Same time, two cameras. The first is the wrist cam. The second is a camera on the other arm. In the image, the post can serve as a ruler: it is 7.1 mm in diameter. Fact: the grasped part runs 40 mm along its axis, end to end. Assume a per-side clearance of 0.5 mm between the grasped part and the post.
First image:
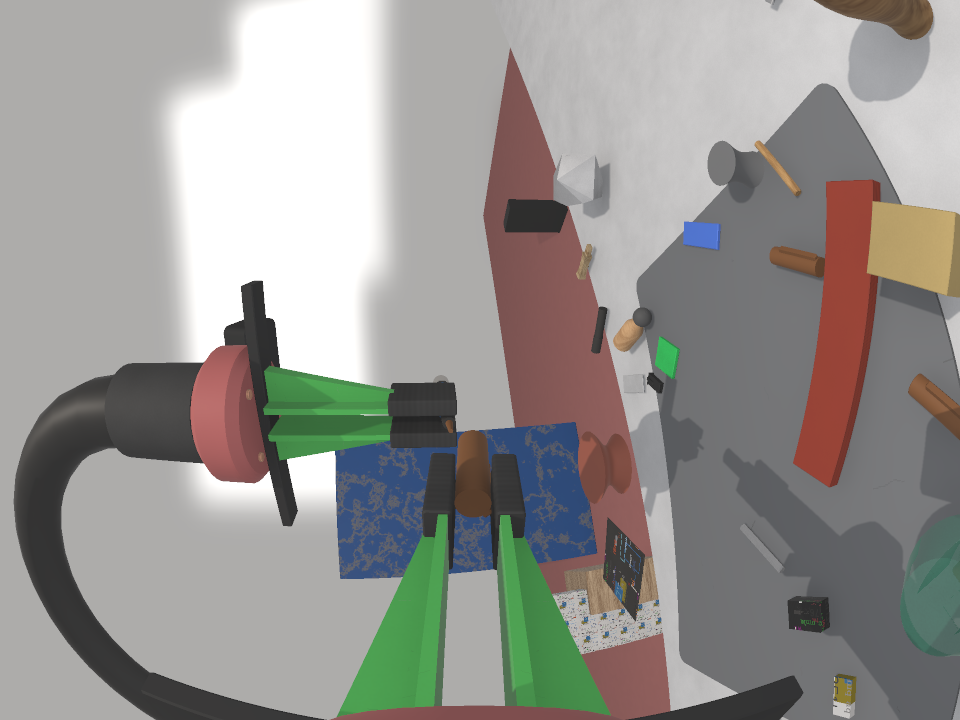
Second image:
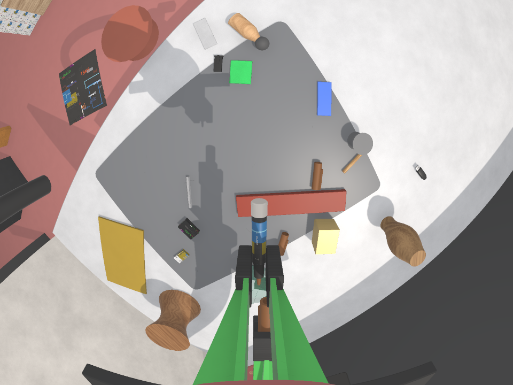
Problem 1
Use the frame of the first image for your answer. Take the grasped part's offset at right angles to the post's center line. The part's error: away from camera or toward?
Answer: Toward the camera.
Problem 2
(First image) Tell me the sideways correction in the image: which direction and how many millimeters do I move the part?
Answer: Left, 7.9 mm
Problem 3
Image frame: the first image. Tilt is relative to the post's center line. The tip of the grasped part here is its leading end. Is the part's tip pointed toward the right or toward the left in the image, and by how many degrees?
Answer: Toward the right, 8.0°
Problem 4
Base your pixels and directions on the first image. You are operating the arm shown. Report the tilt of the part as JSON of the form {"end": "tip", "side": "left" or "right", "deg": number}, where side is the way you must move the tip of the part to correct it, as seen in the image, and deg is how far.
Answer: {"end": "tip", "side": "left", "deg": 8.0}
